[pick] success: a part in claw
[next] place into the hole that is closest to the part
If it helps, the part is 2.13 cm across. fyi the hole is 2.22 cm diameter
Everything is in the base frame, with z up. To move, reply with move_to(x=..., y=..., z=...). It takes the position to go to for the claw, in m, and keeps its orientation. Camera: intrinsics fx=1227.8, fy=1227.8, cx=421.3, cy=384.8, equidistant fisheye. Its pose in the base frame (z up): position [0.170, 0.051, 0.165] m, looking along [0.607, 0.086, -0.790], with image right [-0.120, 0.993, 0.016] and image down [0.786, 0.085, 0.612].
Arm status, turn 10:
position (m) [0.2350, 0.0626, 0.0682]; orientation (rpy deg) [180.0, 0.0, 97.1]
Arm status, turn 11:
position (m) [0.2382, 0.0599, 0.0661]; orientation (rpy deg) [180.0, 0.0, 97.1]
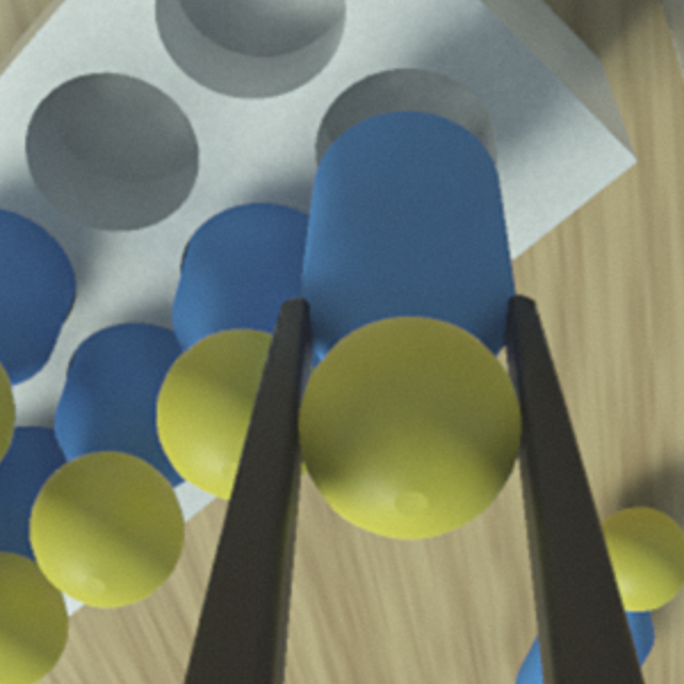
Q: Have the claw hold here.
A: move_to(x=0.2382, y=0.0599, z=0.0661)

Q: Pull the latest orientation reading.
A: [180.0, 0.0, 97.1]

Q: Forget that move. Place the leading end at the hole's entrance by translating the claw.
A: move_to(x=0.2384, y=0.0599, z=0.0551)

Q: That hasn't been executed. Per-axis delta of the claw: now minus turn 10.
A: [0.0032, -0.0027, -0.0021]
